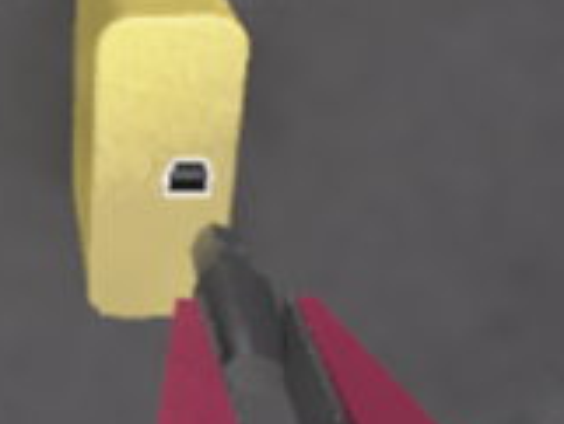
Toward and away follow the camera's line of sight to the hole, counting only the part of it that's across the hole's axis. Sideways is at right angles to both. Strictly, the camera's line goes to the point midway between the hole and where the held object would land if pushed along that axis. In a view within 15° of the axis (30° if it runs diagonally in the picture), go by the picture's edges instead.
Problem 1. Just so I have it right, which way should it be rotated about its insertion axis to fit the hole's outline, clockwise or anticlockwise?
Anticlockwise

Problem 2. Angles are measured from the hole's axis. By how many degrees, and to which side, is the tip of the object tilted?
3° to the right

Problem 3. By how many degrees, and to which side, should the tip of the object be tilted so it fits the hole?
3° to the left

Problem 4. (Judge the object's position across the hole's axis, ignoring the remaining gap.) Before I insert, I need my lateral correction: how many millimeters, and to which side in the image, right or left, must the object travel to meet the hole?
1.3 mm, left

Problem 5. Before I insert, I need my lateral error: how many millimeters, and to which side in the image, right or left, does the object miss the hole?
1.3 mm, right
